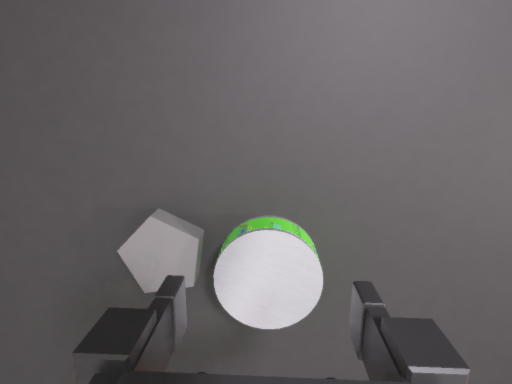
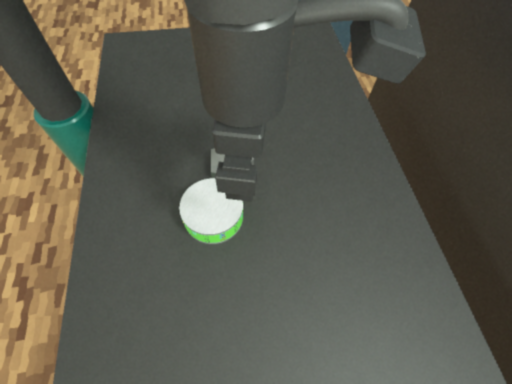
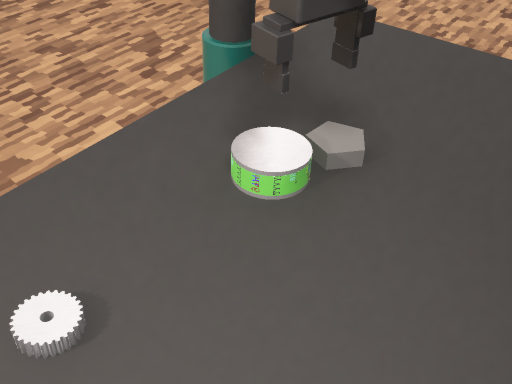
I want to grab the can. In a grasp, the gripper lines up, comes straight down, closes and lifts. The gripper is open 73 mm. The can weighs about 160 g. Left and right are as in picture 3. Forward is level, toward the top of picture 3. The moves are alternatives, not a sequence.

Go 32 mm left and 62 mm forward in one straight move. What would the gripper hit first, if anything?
Nothing

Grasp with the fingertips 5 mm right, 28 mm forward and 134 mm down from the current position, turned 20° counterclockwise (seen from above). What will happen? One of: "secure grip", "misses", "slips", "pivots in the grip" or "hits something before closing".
hits something before closing
